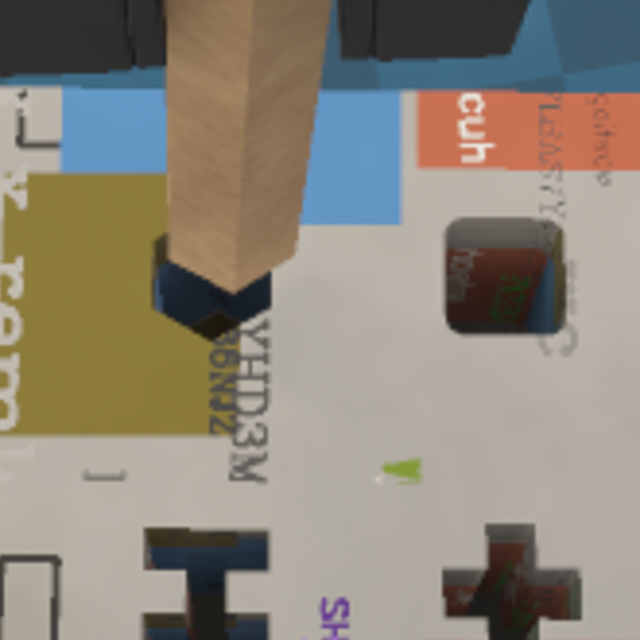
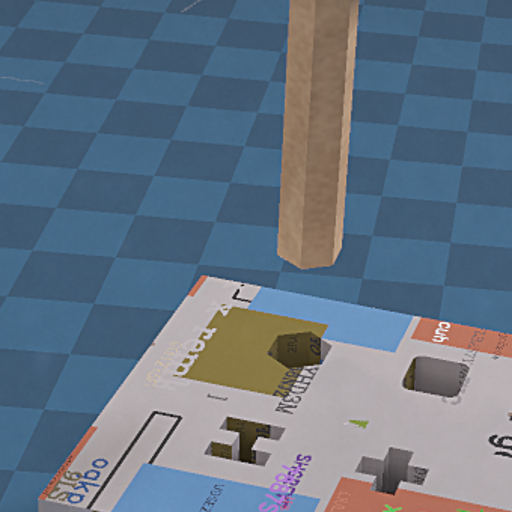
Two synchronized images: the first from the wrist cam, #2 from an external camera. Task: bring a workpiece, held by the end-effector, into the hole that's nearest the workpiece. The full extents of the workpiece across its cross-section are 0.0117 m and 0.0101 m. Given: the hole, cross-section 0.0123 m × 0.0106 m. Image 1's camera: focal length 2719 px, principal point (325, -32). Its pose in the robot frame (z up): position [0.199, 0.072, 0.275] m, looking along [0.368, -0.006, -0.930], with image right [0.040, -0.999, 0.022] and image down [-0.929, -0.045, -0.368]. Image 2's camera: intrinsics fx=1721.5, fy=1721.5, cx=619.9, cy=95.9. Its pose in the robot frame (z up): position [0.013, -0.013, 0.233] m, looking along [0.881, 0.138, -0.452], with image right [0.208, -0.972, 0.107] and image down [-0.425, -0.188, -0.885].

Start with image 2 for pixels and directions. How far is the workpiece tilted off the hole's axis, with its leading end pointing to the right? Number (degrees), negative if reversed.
-1
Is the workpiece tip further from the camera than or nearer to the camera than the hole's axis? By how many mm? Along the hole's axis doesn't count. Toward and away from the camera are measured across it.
Nearer, 2.6 mm
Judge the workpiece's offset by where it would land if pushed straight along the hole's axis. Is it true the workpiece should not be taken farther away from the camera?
No
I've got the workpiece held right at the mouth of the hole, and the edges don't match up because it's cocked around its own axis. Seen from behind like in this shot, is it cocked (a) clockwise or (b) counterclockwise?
b
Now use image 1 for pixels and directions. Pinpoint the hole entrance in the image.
(211, 274)
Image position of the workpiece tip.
(231, 224)
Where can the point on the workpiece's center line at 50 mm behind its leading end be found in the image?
(243, 6)
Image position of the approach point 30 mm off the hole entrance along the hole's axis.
(205, 173)
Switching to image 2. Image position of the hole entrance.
(299, 349)
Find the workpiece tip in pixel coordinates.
(309, 254)
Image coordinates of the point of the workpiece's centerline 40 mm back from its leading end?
(321, 55)
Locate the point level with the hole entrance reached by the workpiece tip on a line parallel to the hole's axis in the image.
(306, 358)
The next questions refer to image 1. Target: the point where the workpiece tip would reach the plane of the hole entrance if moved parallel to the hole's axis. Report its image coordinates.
(233, 296)
